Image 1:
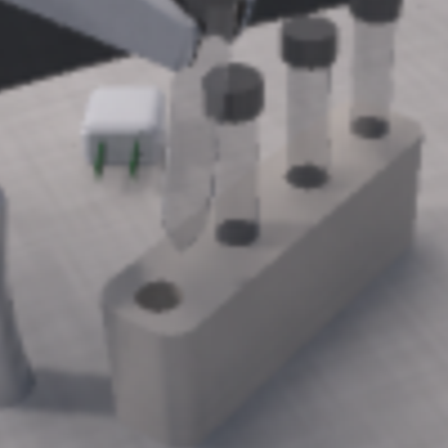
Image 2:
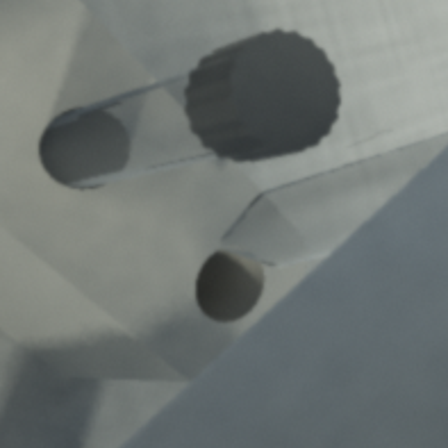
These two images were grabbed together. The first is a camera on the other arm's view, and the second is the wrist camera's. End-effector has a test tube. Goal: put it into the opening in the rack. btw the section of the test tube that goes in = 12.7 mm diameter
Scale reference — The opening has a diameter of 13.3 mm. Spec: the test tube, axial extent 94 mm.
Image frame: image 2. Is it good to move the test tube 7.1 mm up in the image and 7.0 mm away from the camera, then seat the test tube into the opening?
Not yet. That move goes the wrong way. Swing the test tube's back end 7° down in the image and 7° towards the camera, pivoting on its tip. Move the test tube 7.1 mm down in the image and 7.0 mm away from the camera. Then slide it straight in.
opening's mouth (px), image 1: (159, 296)
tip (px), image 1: (181, 248)
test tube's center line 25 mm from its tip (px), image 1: (188, 179)
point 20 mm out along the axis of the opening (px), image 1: (154, 238)
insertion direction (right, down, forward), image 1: [0.01, 0.62, 0.79]
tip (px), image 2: (229, 241)
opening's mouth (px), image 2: (231, 283)
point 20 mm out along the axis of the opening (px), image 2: (301, 277)
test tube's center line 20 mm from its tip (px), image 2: (316, 215)
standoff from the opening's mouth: 10.4 mm
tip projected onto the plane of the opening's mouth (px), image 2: (194, 246)
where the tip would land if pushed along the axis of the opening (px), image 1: (183, 277)
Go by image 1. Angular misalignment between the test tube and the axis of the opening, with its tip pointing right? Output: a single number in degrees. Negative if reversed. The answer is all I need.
-7
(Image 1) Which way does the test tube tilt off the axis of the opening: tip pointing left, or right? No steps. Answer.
left
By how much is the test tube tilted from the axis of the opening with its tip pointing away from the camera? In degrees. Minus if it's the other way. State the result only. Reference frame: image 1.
7
